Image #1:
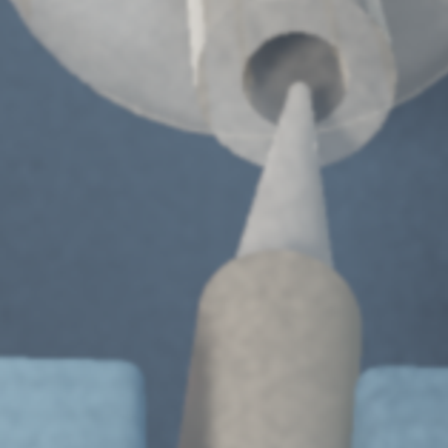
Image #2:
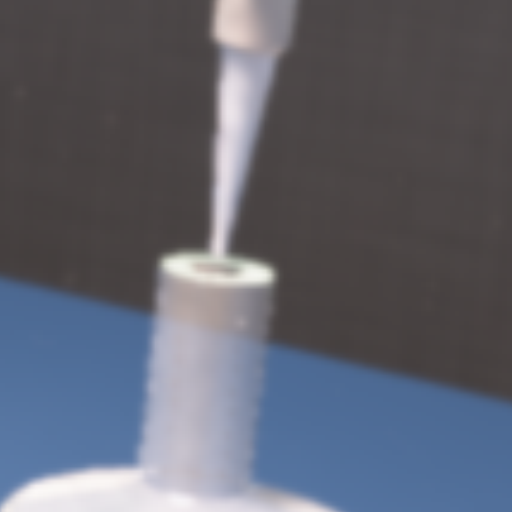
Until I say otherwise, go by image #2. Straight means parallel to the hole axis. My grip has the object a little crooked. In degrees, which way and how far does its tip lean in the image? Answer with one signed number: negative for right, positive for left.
2°

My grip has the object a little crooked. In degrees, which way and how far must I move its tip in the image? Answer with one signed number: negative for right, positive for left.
-2°

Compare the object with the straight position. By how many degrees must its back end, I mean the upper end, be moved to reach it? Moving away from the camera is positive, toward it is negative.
+7°

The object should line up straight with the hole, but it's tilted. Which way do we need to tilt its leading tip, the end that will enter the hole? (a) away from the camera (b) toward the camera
b

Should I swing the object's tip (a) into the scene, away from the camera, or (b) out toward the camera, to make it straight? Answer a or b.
b
